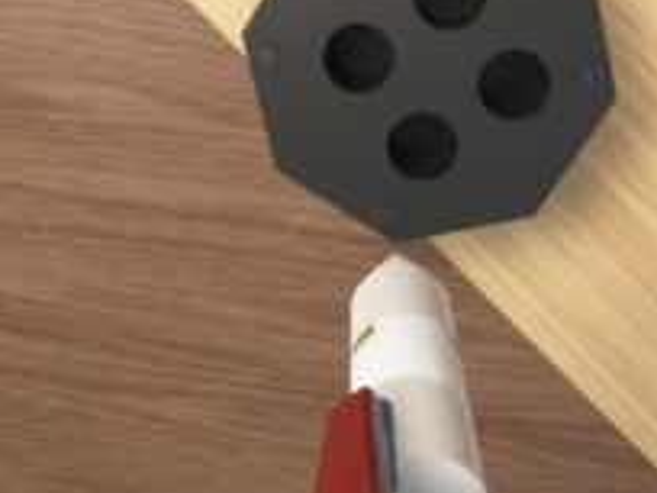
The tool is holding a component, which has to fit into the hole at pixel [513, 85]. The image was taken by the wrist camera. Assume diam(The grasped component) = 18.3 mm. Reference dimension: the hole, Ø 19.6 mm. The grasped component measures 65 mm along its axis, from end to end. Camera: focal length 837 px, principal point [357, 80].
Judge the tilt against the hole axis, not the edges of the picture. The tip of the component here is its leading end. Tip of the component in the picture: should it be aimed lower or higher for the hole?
lower
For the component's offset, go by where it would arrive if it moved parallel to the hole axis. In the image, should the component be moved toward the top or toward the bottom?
Top
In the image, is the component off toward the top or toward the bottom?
Bottom
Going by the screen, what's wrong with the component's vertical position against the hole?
It's low
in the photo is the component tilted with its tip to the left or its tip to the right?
left
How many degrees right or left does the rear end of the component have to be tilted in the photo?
4.7° left.
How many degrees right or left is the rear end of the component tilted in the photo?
4.7° right.
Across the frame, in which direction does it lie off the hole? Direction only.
left
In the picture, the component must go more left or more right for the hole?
More right
